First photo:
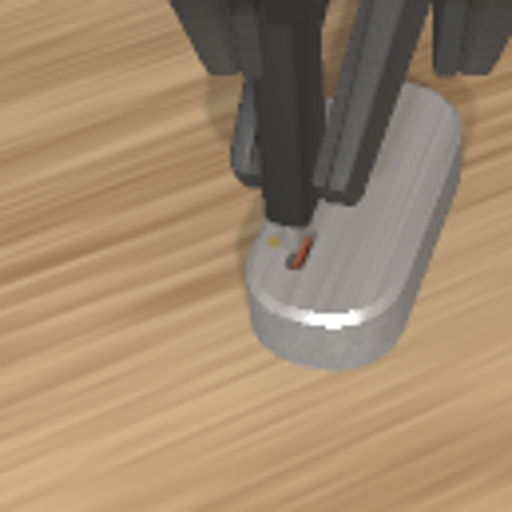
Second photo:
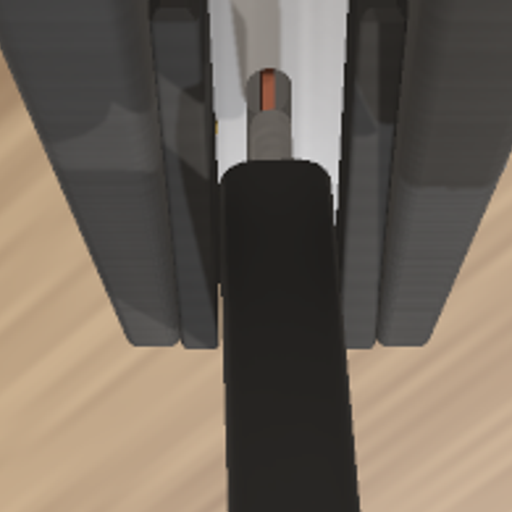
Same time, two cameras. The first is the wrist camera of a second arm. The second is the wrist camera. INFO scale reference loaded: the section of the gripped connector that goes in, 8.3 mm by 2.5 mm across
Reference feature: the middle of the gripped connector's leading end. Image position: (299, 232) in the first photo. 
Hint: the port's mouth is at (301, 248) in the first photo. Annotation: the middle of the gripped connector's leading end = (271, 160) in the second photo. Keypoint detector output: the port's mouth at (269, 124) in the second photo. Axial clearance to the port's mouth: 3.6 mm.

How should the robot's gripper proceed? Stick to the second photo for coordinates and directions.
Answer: It's lined up and straight, so slide it straight in.
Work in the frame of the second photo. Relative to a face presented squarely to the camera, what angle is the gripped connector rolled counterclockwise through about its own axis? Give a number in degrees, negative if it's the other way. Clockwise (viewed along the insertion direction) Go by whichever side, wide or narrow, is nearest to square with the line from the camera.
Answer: -3
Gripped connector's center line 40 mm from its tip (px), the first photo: (284, 21)
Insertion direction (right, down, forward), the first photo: [0.03, 0.74, 0.67]
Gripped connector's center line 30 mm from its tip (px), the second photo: (290, 496)
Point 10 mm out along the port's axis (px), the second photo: (274, 221)
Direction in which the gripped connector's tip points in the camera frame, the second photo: [-0.04, -0.67, 0.74]
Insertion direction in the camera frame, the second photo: [-0.04, -0.67, 0.74]
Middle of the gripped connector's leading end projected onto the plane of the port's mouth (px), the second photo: (269, 126)
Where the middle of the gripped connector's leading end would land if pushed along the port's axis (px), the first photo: (300, 249)
